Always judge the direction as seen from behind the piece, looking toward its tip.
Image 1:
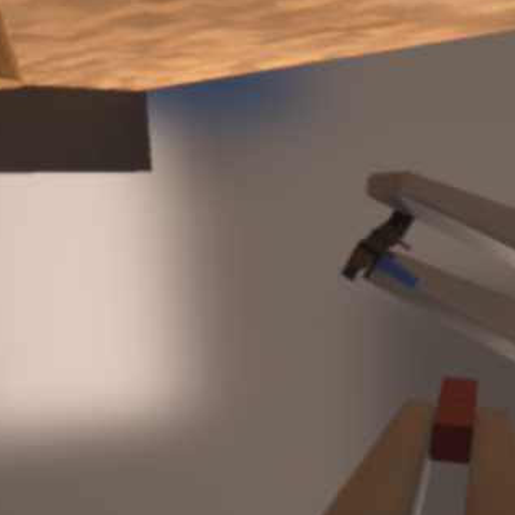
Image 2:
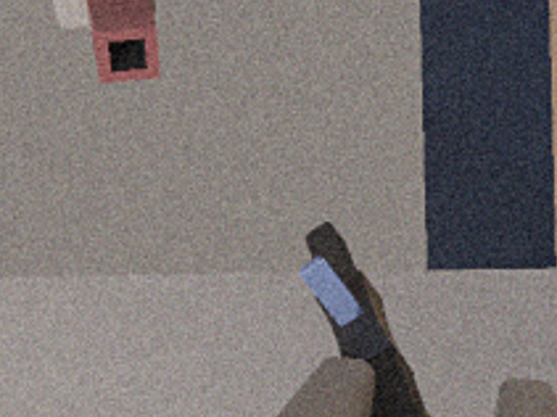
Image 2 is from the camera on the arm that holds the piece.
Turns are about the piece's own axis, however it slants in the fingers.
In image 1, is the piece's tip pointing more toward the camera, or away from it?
toward

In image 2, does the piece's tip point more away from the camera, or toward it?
away

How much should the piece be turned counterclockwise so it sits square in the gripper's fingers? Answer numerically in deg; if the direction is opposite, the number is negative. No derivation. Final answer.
-30

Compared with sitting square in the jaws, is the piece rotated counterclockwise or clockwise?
counterclockwise
